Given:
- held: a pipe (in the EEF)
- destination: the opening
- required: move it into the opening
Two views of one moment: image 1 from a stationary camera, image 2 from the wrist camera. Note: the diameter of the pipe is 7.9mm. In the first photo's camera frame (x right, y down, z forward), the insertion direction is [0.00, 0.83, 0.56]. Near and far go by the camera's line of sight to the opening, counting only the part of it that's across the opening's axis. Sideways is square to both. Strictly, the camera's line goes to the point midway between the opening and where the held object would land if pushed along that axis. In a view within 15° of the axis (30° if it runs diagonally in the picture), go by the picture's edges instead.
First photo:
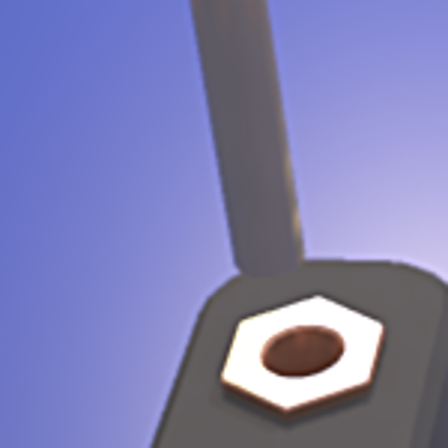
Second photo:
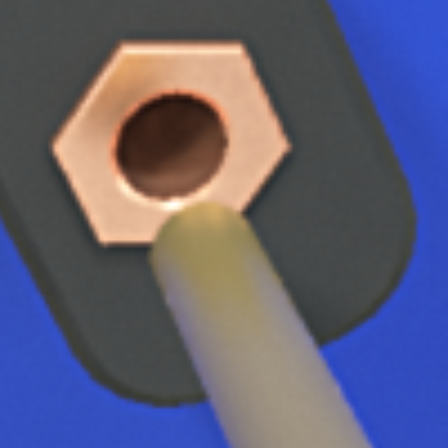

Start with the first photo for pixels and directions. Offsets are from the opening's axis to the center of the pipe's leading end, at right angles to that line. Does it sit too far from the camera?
No.
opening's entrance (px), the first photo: (302, 350)
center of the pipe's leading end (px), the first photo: (269, 255)
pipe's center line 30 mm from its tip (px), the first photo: (233, 31)
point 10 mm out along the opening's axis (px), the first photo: (292, 283)
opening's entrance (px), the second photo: (172, 149)
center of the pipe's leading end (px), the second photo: (202, 250)
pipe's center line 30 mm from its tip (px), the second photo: (286, 421)
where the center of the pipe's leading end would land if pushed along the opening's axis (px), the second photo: (167, 179)
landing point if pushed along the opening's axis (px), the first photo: (286, 363)
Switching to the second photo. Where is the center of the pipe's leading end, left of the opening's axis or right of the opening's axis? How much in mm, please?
left, 1.4 mm
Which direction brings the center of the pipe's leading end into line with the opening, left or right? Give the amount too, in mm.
right, 1.4 mm
